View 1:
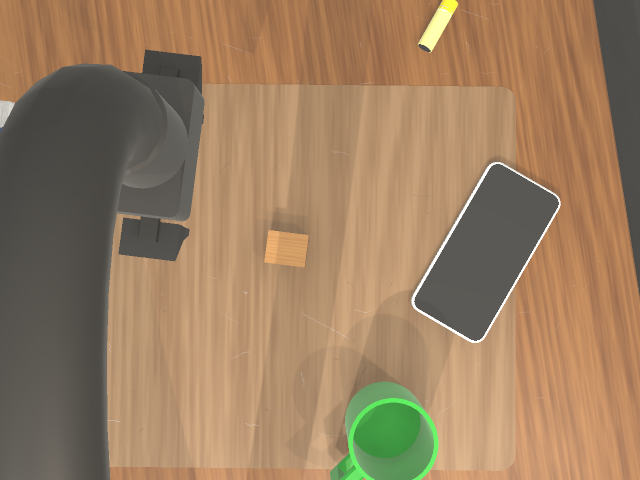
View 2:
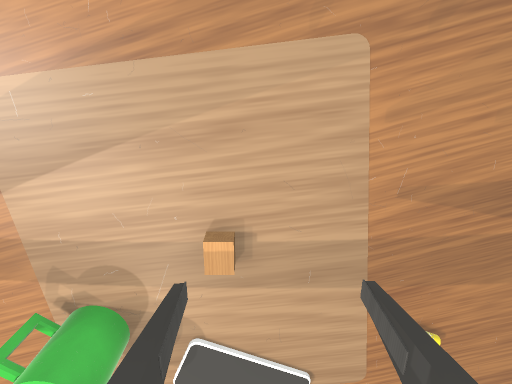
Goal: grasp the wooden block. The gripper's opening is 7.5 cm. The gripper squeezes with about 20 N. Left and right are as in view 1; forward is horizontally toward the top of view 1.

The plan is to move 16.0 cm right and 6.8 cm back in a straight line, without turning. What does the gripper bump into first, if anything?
Nothing
